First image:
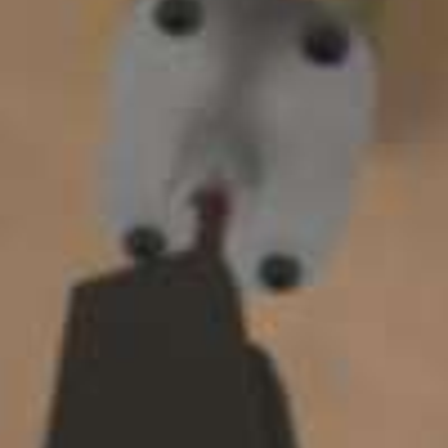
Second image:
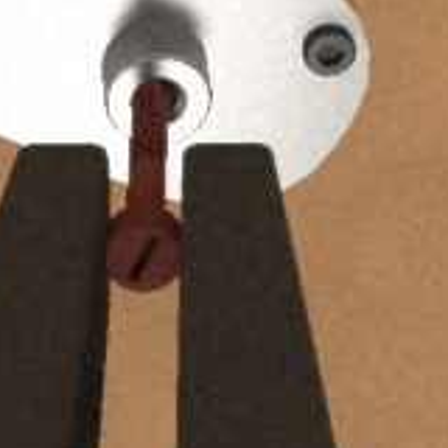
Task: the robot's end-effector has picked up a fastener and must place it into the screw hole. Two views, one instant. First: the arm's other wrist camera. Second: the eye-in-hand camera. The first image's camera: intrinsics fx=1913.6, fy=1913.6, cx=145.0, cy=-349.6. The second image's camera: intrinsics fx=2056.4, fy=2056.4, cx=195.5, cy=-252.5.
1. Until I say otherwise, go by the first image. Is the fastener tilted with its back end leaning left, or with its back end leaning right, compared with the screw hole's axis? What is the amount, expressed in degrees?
Right, 3°
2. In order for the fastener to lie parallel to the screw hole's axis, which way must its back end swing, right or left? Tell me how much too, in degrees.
Left, 3°
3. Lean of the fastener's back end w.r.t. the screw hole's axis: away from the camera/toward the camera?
Toward
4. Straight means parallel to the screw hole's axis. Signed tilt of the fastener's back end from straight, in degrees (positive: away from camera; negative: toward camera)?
-8°
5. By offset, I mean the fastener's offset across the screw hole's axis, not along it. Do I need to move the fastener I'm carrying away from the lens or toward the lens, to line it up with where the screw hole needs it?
I need to move it away from the lens.
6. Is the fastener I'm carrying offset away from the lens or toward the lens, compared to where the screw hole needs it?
It's offset toward the lens.
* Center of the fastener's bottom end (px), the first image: [213, 204]
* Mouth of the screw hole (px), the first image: [209, 207]
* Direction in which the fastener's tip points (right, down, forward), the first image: [0.11, -0.40, 0.91]
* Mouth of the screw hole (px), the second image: [158, 102]
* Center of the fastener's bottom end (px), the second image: [150, 97]
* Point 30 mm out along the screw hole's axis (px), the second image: [192, 355]
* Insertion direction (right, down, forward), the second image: [-0.09, -0.41, 0.91]
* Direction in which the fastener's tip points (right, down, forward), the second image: [0.00, -0.31, 0.95]
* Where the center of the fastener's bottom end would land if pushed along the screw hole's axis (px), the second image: [150, 95]
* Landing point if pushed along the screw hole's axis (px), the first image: [213, 201]
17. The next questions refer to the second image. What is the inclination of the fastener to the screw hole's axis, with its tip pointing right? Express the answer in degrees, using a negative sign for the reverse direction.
+5
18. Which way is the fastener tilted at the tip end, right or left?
Right
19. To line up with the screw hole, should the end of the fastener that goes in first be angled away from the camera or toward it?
toward
